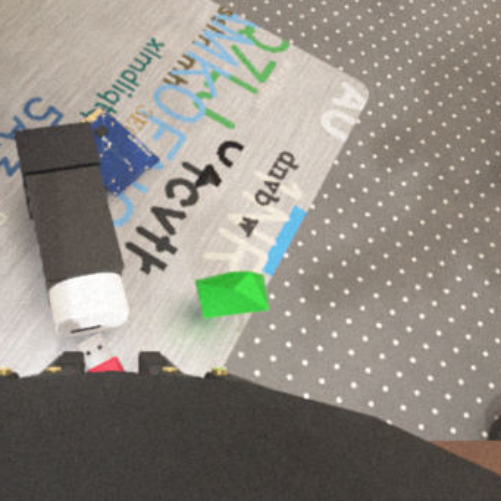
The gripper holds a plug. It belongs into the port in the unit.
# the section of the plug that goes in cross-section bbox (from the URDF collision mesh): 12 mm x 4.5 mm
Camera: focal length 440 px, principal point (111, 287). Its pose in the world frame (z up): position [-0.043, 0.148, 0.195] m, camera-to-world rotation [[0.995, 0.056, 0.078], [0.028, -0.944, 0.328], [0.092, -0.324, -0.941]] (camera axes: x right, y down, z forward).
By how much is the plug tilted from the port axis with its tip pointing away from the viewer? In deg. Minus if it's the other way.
-1
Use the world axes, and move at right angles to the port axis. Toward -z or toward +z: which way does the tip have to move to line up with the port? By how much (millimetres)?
Hard to tell from this view: probably between 7.0 mm -z and 5.0 mm +z. A closer look or another angle would help.
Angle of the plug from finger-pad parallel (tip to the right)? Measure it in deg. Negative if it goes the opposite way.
-28
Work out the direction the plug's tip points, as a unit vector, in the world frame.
[-0.49, 0.87, 0.00]
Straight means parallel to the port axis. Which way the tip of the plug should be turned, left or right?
It should be turned to the right.
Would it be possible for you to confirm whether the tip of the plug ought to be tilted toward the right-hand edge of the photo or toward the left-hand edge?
It ought to be tilted toward the right-hand edge.
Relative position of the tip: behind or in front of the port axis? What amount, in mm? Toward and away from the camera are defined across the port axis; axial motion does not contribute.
Can't tell exactly from this view: probably between 7.0 mm in front and 6.0 mm behind. I'd look again from closer, or from another side.
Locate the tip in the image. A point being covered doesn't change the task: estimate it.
(88, 339)
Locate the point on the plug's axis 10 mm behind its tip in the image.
(99, 360)
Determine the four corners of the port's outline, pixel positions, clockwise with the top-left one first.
(71, 330), (100, 324), (99, 327), (71, 333)
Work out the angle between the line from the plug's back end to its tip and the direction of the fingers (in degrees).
76°
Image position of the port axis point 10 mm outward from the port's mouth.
(90, 351)
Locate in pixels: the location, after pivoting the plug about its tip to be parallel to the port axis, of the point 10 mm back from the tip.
(93, 362)
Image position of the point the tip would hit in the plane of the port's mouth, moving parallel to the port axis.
(85, 327)
